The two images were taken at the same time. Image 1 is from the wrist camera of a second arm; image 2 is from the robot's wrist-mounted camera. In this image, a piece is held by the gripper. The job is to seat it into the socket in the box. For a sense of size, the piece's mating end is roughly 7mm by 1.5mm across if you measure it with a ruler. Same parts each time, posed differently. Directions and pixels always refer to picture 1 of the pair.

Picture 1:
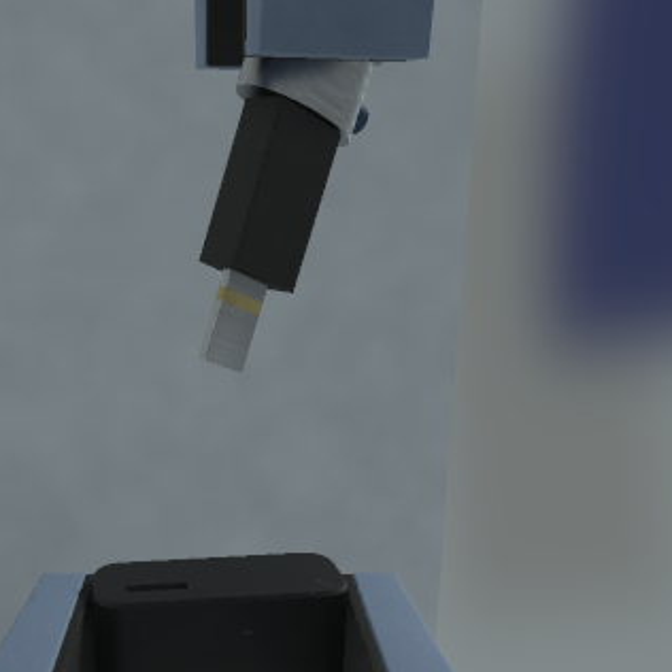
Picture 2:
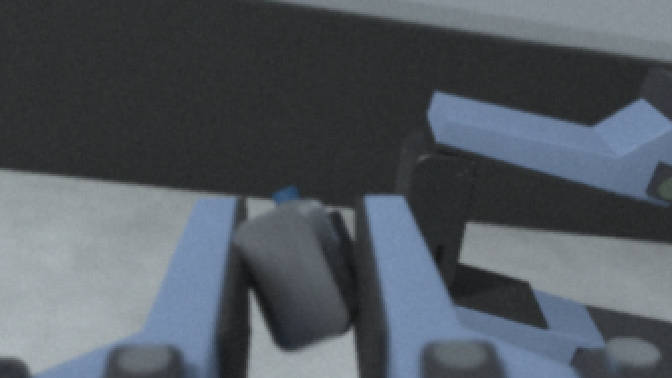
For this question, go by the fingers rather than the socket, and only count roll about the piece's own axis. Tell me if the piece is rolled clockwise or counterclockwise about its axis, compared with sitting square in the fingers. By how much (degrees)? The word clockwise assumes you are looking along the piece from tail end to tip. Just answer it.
Counterclockwise, 22°

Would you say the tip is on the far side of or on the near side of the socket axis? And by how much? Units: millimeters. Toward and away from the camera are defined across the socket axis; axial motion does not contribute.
Far side, 24.6 mm

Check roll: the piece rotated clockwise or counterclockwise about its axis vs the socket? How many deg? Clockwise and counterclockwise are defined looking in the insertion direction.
Counterclockwise, 31°

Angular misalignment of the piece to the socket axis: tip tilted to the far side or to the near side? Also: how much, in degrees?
Near side, 13°

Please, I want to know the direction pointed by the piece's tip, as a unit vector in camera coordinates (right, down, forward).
[-0.29, 0.94, 0.15]

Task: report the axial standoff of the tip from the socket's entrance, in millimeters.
21.1 mm

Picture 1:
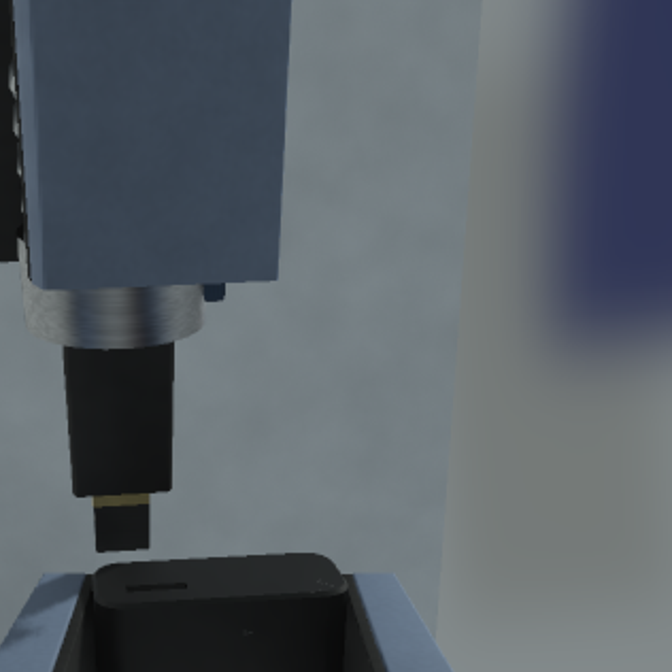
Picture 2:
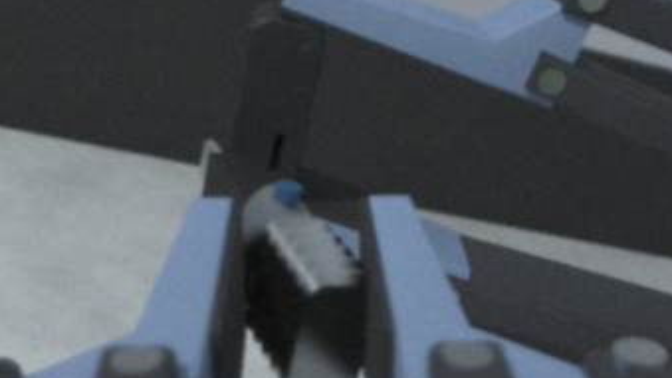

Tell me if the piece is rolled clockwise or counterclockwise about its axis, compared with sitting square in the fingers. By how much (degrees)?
Clockwise, 13°

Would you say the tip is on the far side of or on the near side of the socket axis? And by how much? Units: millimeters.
Far side, 11.8 mm

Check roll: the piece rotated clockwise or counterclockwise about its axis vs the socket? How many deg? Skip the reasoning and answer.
0°

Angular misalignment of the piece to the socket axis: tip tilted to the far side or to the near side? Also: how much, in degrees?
Far side, 21°

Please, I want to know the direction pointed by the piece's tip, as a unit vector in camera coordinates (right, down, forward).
[-0.05, 0.72, 0.69]

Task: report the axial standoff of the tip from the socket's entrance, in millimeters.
0.5 mm

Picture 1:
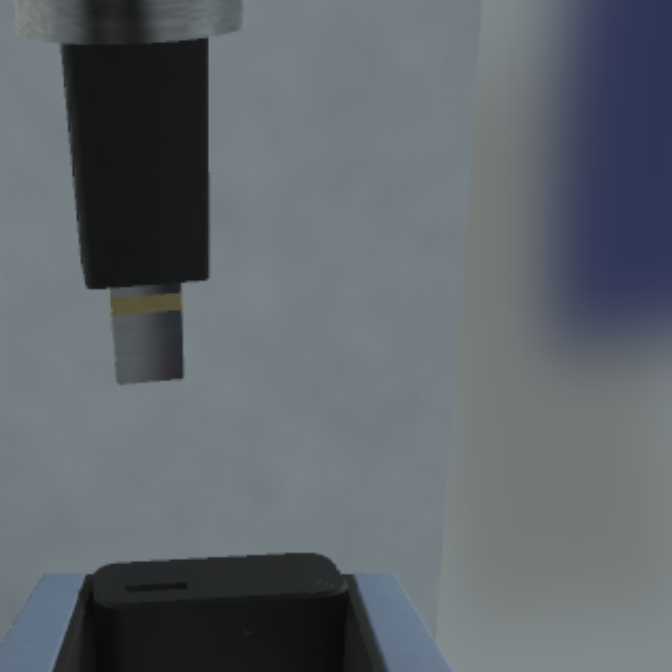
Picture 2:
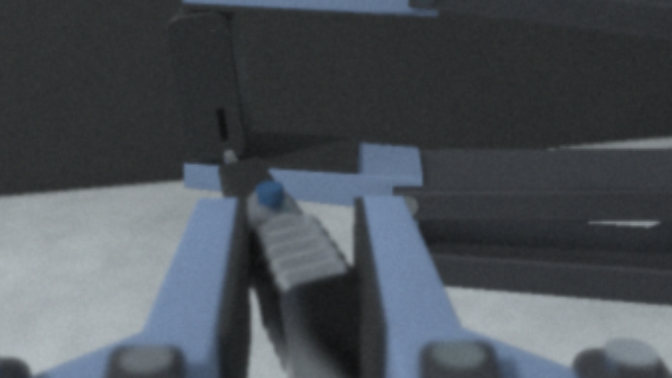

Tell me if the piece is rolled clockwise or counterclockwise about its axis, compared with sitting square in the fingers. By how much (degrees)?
Counterclockwise, 8°

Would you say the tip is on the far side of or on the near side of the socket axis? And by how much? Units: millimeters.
Near side, 4.4 mm

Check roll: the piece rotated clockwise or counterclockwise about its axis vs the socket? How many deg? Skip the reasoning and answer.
Counterclockwise, 2°

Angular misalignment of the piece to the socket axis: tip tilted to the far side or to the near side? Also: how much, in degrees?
Far side, 17°

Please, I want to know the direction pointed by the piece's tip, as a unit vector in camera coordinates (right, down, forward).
[0.00, 0.76, 0.65]

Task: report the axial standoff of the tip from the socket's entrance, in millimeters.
25.7 mm

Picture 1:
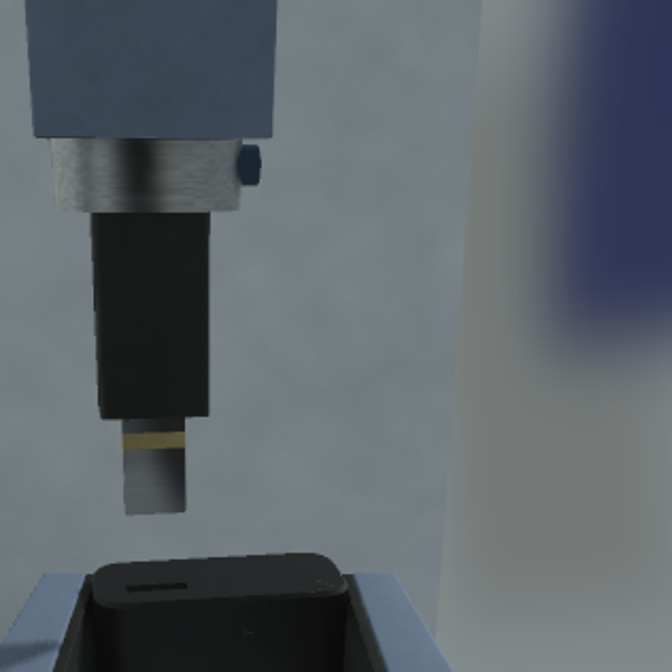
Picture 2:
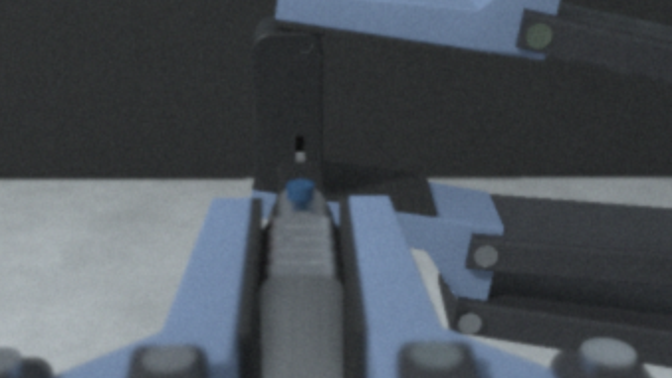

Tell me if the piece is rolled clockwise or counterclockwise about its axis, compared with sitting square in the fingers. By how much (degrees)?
0°

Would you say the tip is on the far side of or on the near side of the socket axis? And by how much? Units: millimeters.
0.0 mm

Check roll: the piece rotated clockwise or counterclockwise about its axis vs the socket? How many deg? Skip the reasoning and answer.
0°

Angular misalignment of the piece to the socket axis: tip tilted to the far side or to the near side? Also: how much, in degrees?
0°

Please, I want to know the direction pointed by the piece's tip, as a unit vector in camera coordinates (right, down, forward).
[-0.01, 0.92, 0.39]

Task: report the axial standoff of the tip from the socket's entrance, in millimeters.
9.4 mm

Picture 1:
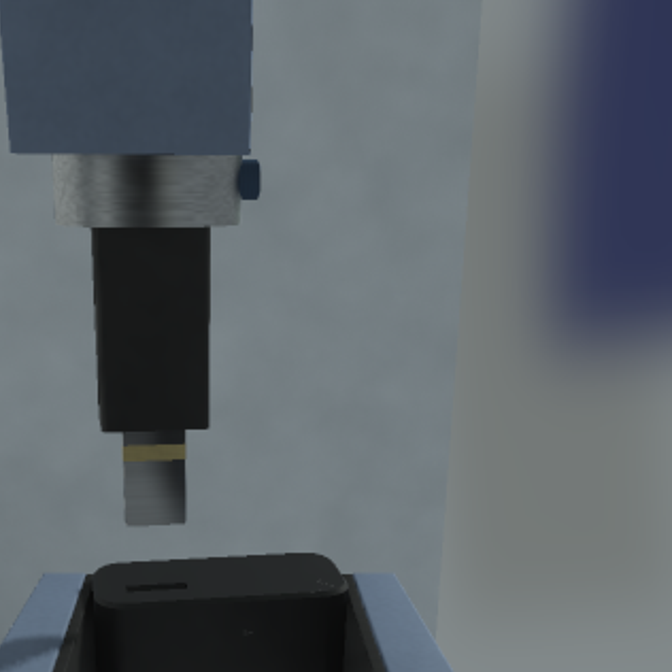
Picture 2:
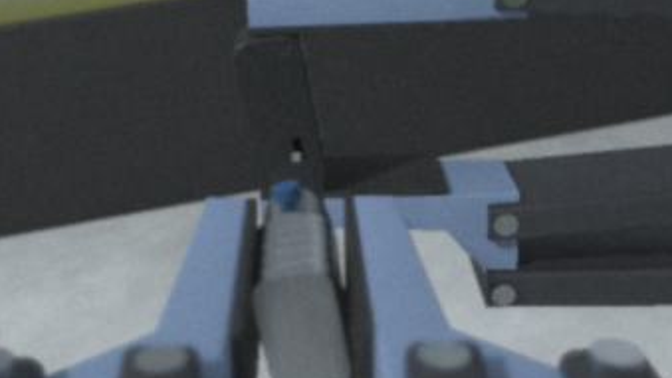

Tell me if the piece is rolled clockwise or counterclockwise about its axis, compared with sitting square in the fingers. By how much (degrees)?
Counterclockwise, 11°

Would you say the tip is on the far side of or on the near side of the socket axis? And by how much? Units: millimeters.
0.0 mm

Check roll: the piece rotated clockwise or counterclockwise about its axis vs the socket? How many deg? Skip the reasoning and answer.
0°

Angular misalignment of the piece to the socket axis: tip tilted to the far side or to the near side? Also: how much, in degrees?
0°

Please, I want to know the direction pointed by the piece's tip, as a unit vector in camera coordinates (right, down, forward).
[-0.01, 0.92, 0.39]

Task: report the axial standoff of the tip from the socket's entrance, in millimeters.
8.1 mm
